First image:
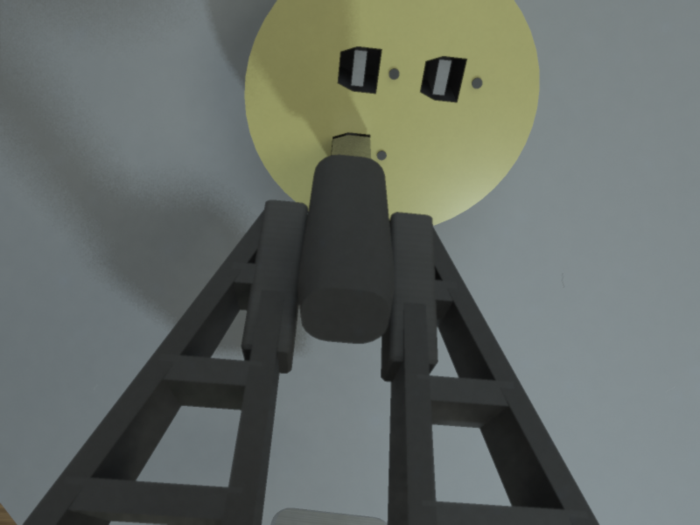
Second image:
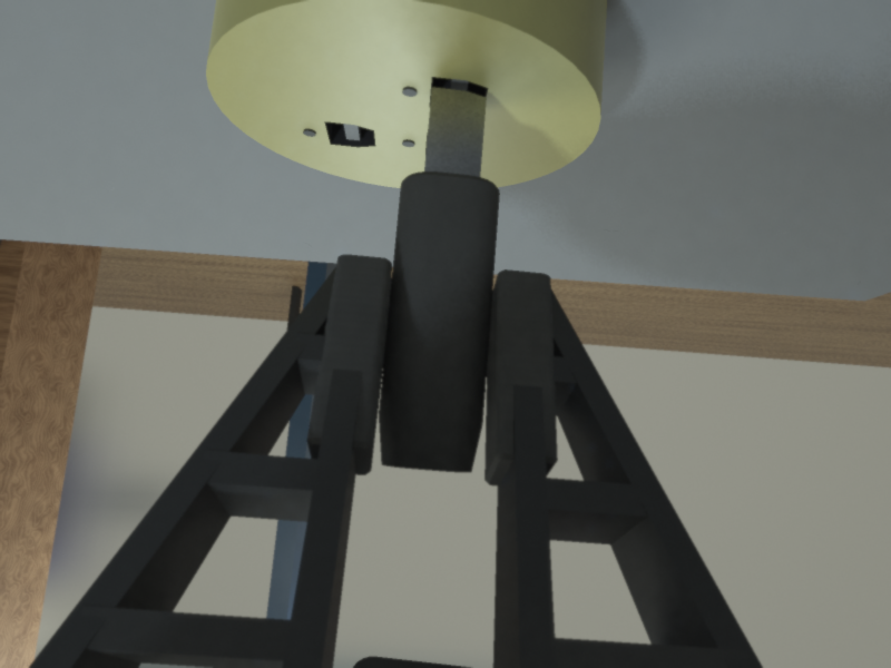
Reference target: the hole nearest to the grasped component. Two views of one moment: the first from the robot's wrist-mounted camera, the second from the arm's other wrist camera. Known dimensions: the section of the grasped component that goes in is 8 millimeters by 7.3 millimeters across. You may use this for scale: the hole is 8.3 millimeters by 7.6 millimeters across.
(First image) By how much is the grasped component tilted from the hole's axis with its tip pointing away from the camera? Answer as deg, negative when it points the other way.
-0.1
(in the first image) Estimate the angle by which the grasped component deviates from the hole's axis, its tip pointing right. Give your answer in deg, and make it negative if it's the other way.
+0.1
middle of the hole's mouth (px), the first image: (349, 151)
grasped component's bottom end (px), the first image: (349, 153)
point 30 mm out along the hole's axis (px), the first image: (347, 231)
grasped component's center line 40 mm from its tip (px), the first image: (346, 274)
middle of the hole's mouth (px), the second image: (458, 95)
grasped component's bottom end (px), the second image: (457, 103)
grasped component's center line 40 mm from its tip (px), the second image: (432, 397)
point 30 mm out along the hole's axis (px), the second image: (439, 312)
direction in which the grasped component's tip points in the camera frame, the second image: [0.08, -0.99, 0.15]
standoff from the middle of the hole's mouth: 1.1 mm
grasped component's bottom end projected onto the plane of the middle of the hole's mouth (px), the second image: (458, 96)
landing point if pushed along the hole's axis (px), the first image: (349, 151)
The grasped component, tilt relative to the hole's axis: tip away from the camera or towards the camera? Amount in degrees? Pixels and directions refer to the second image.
away, 0.1°
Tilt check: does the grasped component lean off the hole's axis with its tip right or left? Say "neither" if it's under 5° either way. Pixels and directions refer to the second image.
neither
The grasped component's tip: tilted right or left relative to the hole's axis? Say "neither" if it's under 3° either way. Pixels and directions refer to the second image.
neither
